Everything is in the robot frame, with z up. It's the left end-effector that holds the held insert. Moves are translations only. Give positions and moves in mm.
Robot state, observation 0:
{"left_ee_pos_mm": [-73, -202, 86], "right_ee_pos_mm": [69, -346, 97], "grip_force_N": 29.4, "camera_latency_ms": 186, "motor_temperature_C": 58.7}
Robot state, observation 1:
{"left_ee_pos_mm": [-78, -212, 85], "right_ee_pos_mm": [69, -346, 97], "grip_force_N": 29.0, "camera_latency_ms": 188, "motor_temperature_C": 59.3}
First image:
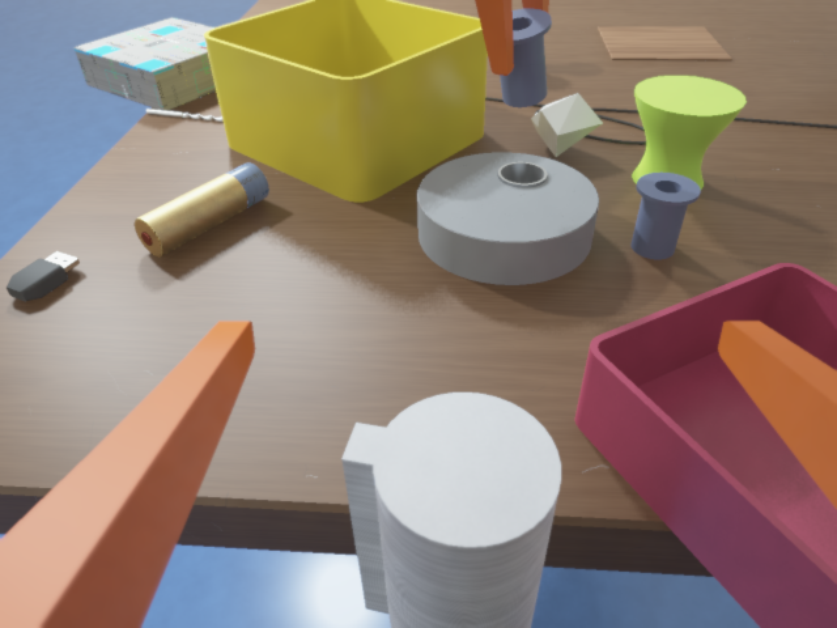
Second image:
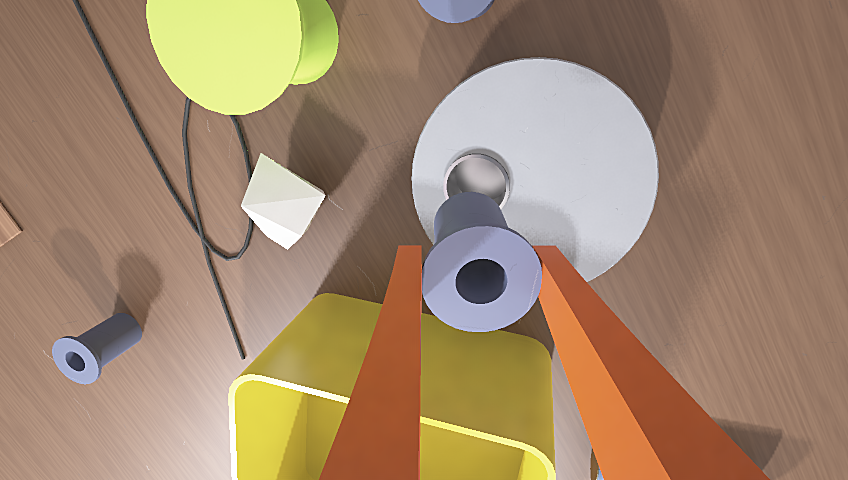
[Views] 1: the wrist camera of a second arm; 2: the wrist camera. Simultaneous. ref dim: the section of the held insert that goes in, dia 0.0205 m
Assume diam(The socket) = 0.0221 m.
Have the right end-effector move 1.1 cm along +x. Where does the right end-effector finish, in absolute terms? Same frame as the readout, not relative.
[80, -346, 97]
